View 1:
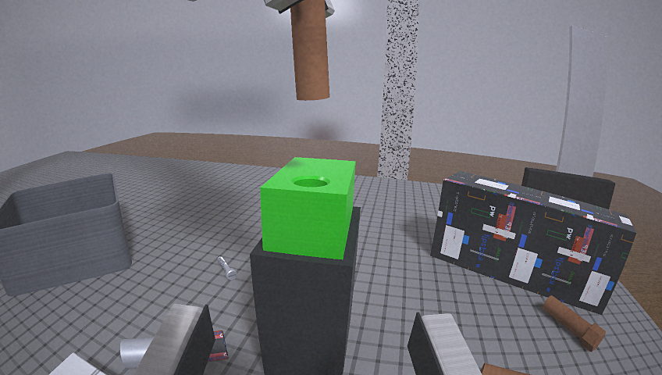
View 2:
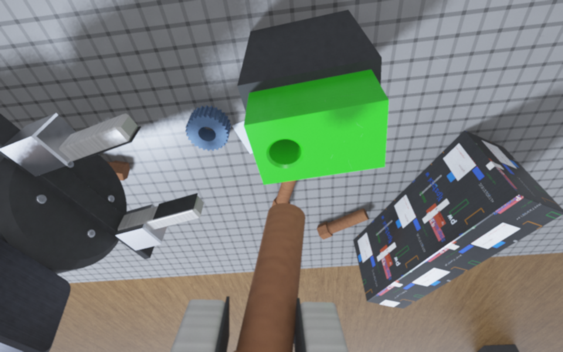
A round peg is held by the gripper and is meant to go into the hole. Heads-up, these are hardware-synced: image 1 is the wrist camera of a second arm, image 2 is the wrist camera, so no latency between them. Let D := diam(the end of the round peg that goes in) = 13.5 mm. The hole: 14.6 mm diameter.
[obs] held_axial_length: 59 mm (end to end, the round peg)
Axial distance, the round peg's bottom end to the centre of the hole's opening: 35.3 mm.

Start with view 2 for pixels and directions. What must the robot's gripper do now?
Tilt the round peg's back end 8° right and 3° to the far side, pivoting on its tip. Then guide it straight in.
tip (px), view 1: [313, 97]
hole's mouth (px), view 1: [310, 181]
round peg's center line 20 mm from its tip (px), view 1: [310, 49]
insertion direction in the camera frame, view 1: [-0.04, 0.95, 0.31]
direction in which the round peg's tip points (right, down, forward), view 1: [0.05, 0.91, 0.42]
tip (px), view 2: [286, 216]
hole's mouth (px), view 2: [285, 154]
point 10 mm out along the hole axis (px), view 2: [285, 168]
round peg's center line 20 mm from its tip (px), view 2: [278, 266]
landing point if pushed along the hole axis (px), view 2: [285, 154]
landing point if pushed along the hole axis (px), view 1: [310, 181]

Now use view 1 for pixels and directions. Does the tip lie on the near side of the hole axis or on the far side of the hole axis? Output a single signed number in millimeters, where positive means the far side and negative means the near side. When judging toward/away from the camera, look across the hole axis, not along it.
-0.2
